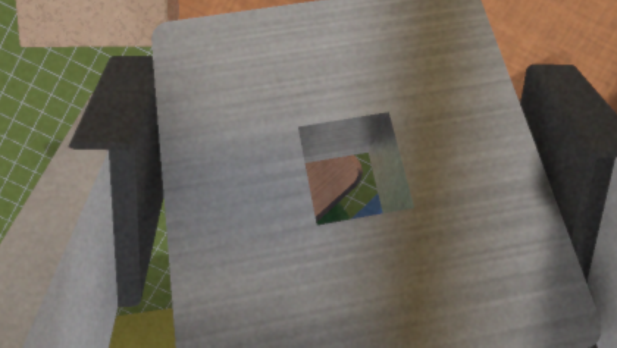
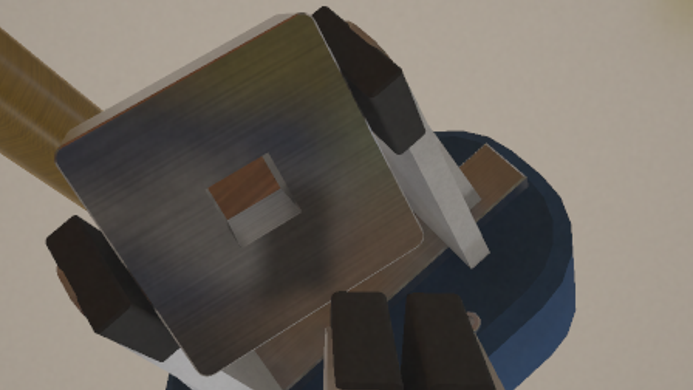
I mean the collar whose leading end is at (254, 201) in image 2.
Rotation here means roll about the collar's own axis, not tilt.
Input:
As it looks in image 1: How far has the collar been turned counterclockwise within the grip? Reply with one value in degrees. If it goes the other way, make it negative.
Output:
10
